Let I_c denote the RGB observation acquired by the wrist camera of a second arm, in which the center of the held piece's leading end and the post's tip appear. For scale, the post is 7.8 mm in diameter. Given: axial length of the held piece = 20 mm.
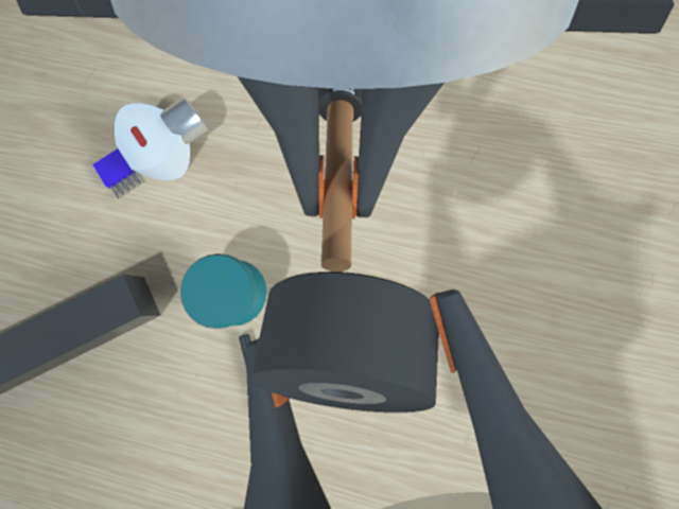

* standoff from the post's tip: 13.6 mm
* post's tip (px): (336, 265)
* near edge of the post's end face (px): (336, 258)
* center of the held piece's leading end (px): (353, 306)
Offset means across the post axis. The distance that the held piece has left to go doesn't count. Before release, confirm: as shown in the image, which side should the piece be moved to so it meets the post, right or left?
Left
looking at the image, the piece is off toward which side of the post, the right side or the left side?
the right side
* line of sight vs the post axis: 64°
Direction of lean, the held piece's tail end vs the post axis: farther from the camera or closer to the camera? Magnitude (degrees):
1° farther
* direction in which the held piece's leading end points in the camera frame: [0.13, -0.89, 0.44]
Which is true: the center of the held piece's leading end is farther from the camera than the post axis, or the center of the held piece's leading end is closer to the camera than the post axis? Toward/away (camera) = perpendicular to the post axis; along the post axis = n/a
closer
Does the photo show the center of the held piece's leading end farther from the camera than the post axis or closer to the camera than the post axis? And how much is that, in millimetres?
6.4 mm closer
